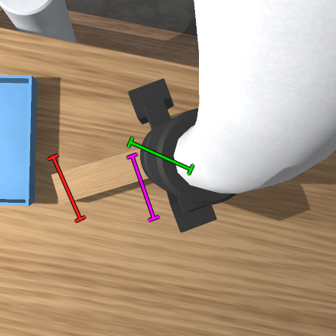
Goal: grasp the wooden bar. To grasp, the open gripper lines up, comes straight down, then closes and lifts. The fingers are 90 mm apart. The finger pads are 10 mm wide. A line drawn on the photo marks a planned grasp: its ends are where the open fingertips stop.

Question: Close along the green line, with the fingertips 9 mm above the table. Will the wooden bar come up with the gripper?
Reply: No.
